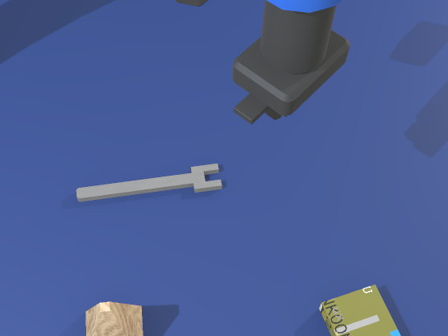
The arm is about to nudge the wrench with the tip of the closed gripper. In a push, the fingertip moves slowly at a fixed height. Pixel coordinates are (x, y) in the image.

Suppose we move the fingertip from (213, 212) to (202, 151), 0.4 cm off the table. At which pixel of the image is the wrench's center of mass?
(155, 184)

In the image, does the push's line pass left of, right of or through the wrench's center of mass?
Right of it

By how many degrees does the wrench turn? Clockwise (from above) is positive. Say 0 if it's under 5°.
-34
